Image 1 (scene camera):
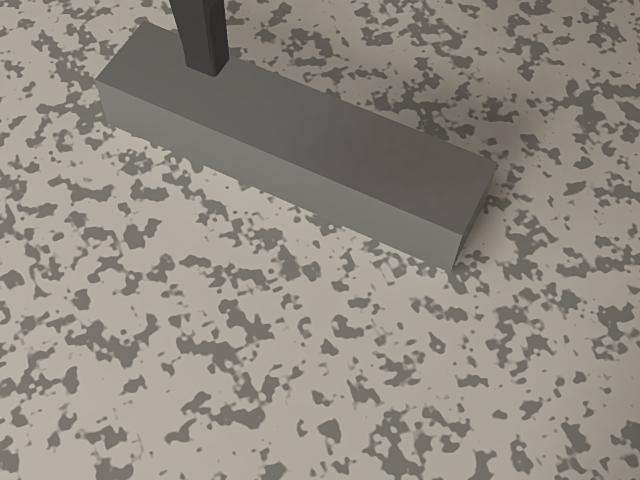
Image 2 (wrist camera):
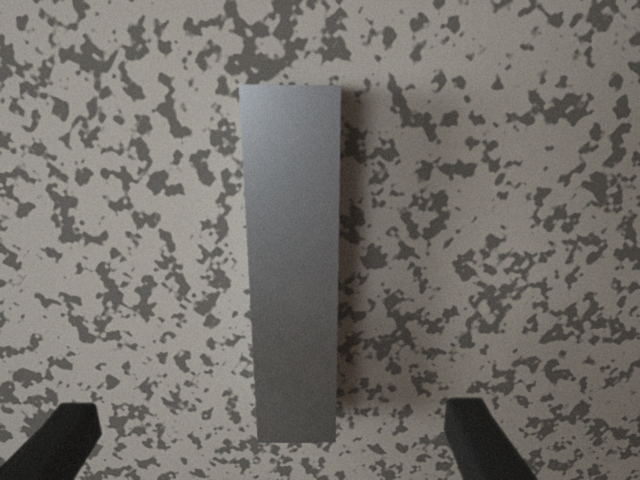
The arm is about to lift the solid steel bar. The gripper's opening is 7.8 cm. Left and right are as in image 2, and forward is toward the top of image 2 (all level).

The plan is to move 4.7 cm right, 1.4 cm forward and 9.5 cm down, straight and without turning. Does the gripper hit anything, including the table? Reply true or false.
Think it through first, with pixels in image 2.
Path of the gripper's tip: (273, 416) to (402, 232)
Height above the table: 10.1 cm to 0.5 cm
After 8.3 cm, a finger hits the solid steel bar at (280, 249).
Answer: true

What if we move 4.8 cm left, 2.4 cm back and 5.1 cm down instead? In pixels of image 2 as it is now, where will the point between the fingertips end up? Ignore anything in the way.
(149, 375)
